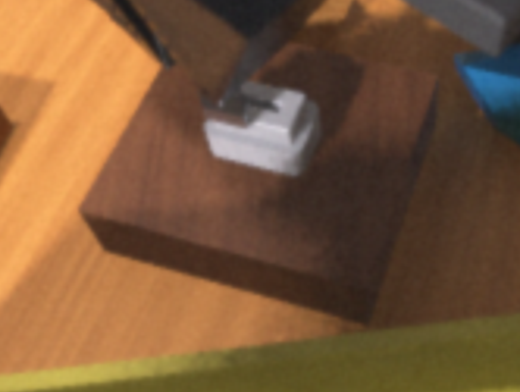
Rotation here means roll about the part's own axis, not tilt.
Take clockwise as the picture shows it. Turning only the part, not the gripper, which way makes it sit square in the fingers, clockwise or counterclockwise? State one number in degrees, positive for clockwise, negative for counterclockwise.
+24
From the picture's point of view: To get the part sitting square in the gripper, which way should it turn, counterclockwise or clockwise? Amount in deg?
24° clockwise
